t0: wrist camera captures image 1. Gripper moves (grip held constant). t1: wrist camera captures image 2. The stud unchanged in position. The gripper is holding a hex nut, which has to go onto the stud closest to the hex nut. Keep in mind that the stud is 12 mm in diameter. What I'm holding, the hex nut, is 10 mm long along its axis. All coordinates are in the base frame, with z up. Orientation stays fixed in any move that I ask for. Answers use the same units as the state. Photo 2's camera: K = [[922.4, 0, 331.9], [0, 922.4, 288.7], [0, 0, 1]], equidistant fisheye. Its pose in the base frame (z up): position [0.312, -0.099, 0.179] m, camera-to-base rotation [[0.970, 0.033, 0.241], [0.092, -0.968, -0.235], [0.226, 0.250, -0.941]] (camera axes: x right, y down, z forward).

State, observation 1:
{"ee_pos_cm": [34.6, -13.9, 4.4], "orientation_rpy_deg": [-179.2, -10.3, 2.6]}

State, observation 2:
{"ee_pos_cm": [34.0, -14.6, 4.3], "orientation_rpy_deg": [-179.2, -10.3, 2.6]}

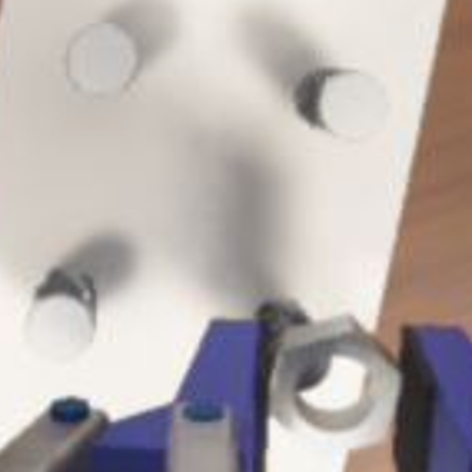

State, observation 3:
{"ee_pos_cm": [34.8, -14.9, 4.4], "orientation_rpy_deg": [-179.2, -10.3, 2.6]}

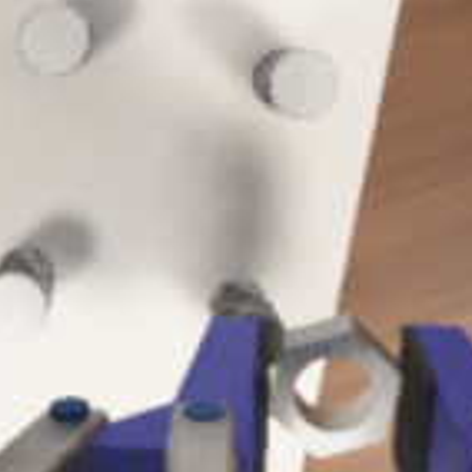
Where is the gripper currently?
[34.8, -14.9, 4.4]

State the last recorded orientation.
[-179.2, -10.3, 2.6]

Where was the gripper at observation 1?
[34.6, -13.9, 4.4]
